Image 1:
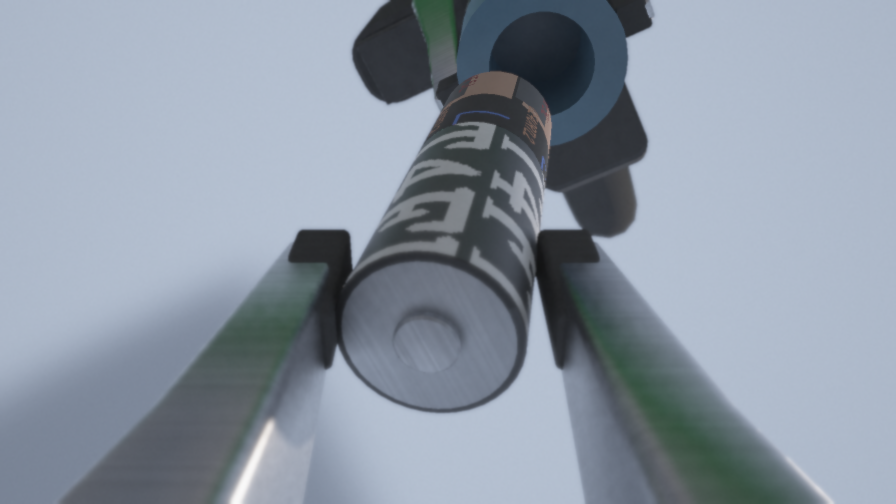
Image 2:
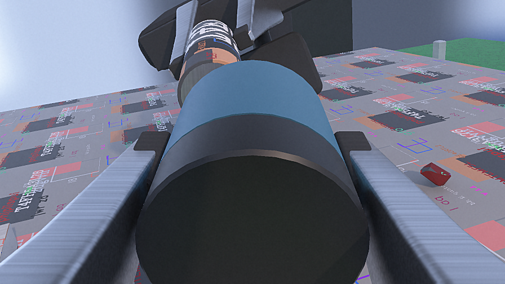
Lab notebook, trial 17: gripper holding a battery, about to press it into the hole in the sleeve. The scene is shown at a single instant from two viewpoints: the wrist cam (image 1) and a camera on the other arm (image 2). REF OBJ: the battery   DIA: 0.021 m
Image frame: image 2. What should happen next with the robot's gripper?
Swing the battery's rear end 5 deg right and 3 deg to the near side, pivoting on its leading end. Move the battery 11.4 mm right. Then slide it straight in.
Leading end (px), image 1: (495, 125)
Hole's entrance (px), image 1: (541, 66)
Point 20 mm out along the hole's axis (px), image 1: (548, 92)
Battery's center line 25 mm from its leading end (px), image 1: (479, 176)
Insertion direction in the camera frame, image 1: [0.06, -0.48, 0.88]
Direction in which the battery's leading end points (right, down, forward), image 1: [0.16, -0.48, 0.86]
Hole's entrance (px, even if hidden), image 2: (252, 132)
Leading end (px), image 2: (213, 94)
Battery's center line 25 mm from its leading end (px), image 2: (212, 71)
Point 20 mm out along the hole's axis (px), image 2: (252, 101)
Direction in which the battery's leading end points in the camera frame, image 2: [0.10, 0.43, -0.90]
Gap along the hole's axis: 21.4 mm
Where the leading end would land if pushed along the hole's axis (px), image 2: (206, 126)
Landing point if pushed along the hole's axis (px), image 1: (495, 94)
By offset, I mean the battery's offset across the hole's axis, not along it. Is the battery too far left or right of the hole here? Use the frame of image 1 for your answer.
left
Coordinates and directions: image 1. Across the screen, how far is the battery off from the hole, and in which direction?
10.4 mm to the left
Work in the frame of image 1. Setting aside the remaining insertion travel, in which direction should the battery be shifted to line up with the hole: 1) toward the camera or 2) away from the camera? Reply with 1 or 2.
1
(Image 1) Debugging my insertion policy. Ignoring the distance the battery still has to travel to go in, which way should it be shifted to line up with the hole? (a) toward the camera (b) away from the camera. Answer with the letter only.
a
